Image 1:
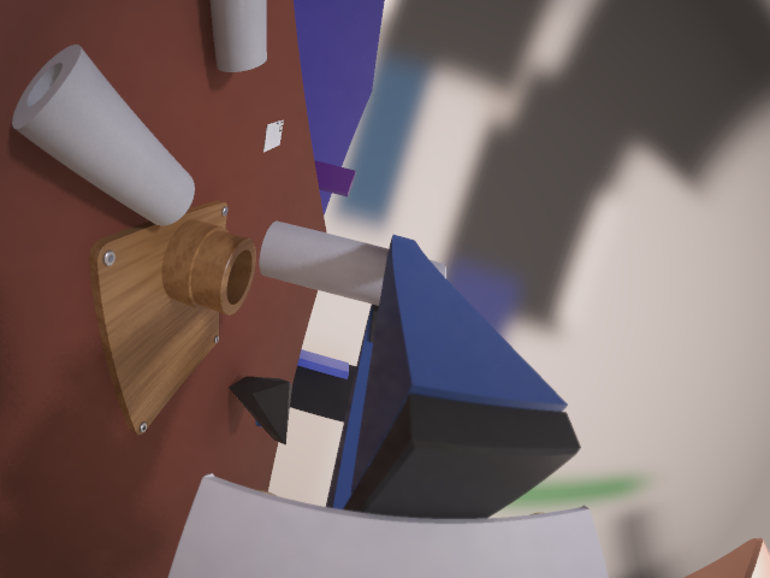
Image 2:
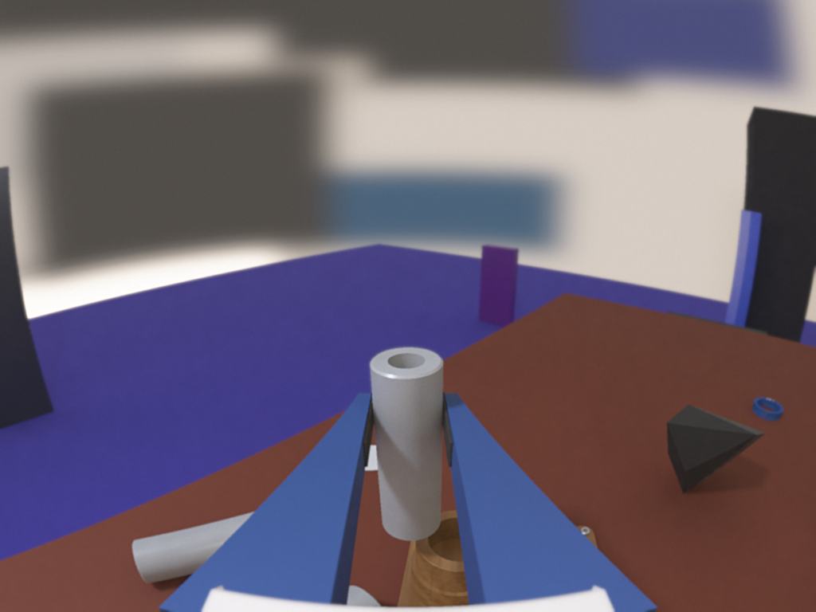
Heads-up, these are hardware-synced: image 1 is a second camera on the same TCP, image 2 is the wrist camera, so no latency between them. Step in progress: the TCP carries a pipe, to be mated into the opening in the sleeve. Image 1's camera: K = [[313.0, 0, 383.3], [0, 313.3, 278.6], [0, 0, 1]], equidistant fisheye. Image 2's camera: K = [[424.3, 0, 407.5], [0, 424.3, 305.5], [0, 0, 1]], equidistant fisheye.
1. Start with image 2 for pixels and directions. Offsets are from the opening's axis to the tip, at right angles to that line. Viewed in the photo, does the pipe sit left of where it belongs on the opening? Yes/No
Yes
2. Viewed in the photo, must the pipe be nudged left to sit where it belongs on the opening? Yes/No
No
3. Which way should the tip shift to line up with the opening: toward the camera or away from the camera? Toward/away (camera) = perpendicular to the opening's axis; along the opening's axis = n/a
away
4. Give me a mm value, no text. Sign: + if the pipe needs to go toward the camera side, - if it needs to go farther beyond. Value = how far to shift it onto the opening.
-4.2
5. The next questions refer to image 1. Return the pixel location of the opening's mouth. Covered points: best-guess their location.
(240, 277)
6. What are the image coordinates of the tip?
(270, 248)
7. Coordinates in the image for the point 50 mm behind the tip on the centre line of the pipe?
(380, 276)
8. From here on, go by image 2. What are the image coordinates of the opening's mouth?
(459, 538)
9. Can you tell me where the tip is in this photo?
(411, 519)
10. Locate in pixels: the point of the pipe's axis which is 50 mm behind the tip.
(408, 423)
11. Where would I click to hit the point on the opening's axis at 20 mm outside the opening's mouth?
(462, 508)
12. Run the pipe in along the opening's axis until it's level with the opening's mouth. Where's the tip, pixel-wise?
(411, 543)
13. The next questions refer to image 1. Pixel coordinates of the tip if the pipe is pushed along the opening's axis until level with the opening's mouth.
(239, 239)
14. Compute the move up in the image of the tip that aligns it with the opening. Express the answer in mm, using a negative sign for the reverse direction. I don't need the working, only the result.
-16.9
